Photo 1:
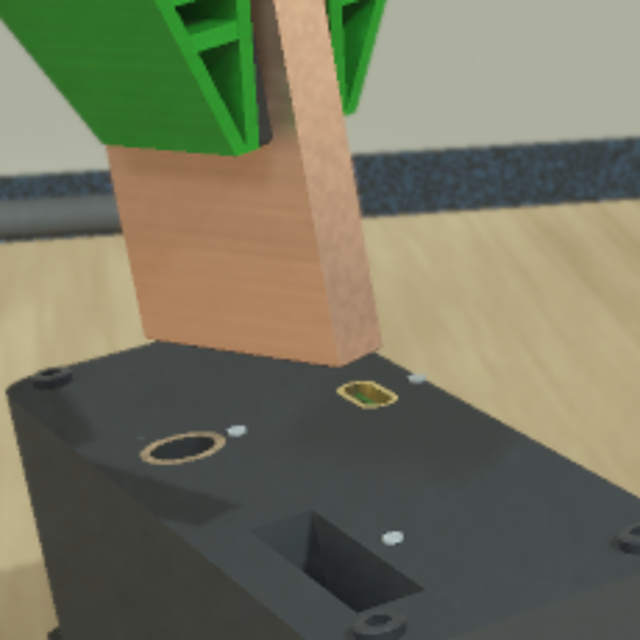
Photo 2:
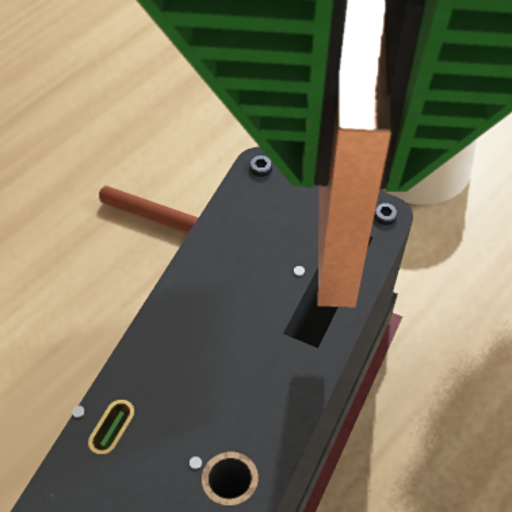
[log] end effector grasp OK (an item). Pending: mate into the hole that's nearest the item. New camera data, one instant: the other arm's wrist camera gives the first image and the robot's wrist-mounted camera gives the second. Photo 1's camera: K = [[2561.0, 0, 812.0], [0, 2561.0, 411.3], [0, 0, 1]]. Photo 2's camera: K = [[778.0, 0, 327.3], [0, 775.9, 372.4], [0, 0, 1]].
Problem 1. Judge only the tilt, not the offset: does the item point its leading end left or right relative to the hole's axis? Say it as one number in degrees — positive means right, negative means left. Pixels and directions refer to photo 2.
0
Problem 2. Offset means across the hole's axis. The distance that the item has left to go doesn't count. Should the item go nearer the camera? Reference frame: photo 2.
No
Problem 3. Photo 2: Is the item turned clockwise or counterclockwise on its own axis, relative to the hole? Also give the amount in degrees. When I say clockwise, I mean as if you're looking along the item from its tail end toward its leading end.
counterclockwise, 23°
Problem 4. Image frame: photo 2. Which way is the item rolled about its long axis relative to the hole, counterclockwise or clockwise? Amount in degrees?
counterclockwise, 23°
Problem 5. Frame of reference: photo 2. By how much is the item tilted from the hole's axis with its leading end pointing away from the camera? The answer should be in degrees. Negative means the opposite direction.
0
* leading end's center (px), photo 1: (261, 343)
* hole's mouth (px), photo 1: (333, 559)
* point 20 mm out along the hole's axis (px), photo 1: (297, 363)
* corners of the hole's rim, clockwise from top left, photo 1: (248, 530), (312, 509), (425, 590), (356, 613)
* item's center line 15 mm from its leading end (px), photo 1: (232, 191)
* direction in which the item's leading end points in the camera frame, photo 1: [0.10, 0.93, 0.35]
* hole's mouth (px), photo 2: (329, 283)
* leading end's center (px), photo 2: (336, 237)
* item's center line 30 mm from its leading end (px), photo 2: (356, 95)
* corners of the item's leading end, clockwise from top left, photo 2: (319, 173), (353, 175), (355, 307), (317, 306)
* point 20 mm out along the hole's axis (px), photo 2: (338, 217)
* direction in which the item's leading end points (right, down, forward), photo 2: [-0.07, 0.44, 0.89]
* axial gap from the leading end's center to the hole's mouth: 21.2 mm
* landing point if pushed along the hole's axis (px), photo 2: (326, 306)
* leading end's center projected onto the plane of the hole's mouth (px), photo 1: (300, 549)
